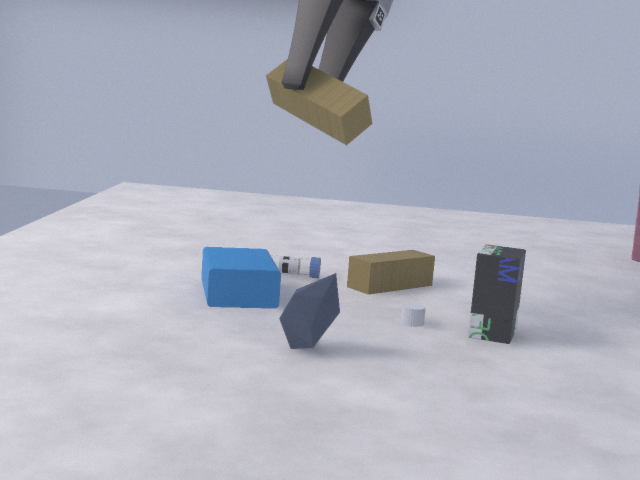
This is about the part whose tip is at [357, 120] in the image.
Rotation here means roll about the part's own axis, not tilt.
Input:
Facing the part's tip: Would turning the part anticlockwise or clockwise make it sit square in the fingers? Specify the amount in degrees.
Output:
anticlockwise, 21°
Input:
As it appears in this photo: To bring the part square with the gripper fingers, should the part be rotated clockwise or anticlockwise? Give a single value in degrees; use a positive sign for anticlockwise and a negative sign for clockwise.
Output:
21
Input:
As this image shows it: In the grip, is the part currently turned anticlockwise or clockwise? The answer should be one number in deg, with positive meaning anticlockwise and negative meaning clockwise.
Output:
-21
